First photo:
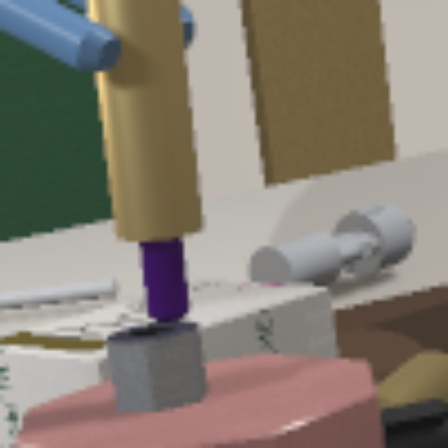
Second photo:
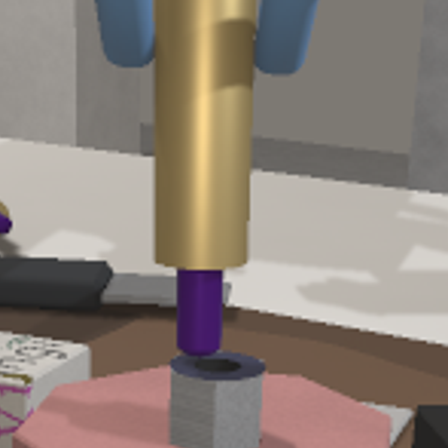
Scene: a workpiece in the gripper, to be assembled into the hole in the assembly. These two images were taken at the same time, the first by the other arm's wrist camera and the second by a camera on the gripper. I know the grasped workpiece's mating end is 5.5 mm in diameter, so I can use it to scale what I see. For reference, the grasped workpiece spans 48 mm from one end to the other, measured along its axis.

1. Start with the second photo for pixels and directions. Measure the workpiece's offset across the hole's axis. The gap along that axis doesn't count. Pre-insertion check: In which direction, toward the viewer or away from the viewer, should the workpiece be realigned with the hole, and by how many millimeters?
Toward the viewer, 1.2 mm
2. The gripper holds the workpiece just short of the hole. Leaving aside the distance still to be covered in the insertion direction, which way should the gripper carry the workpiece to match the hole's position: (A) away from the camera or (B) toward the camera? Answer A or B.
B
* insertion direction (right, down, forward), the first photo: [0.14, 0.93, 0.35]
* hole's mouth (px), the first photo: (152, 331)
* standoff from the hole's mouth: 1.1 mm
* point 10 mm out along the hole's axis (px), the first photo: (140, 253)
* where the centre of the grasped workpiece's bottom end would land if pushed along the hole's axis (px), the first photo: (171, 327)
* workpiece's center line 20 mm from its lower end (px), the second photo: (201, 181)
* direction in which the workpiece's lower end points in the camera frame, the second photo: [-0.03, 0.92, 0.40]
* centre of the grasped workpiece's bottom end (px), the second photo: (198, 352)
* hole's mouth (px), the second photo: (217, 365)
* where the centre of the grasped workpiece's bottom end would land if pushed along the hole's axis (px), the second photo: (198, 361)
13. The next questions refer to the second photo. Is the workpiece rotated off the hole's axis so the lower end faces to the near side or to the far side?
near side
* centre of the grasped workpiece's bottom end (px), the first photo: (169, 318)
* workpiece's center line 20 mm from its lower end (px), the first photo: (151, 160)
